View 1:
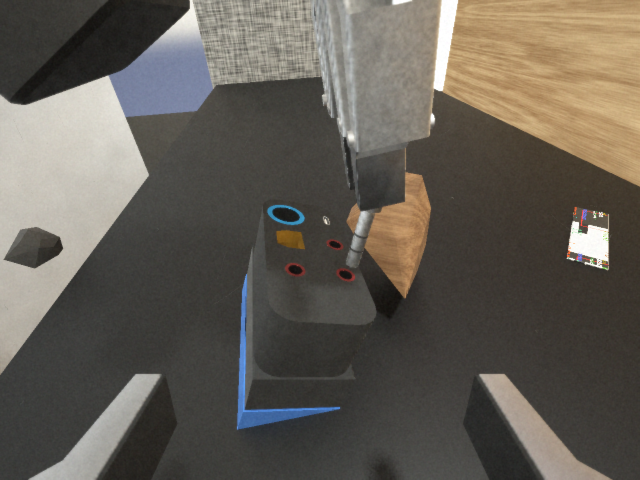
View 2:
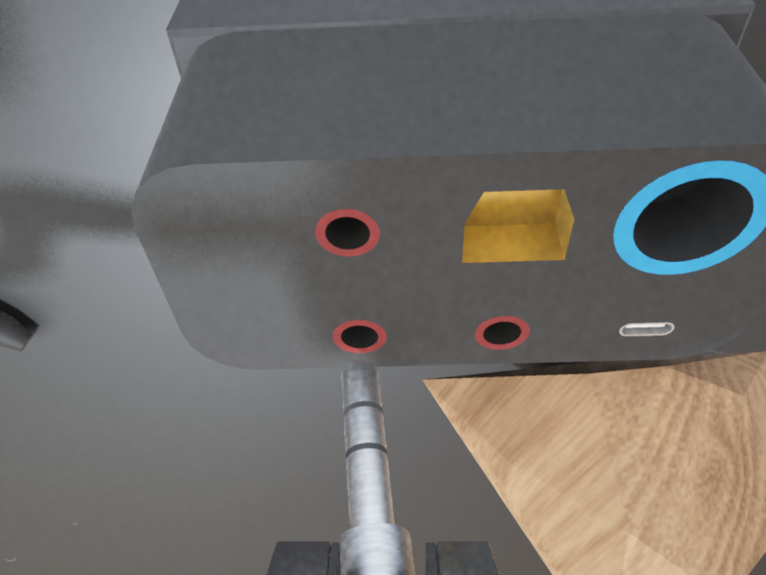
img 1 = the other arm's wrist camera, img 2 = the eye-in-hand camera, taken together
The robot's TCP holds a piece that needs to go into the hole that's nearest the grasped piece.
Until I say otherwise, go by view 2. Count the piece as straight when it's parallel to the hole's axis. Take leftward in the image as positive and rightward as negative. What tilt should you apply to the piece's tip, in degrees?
-5°
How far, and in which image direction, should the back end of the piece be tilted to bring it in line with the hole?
5° to the left
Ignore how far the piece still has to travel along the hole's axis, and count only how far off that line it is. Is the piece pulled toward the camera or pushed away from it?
pushed
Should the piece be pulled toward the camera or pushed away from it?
pulled
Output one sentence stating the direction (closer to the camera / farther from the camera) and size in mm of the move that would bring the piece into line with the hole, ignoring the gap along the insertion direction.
Move it 1.0 mm closer to the camera.
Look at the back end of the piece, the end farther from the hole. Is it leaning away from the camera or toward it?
Toward it
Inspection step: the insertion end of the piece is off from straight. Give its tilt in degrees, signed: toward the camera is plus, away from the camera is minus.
-3°
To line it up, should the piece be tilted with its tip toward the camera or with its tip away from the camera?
Tilt it 3° with its tip toward the camera.
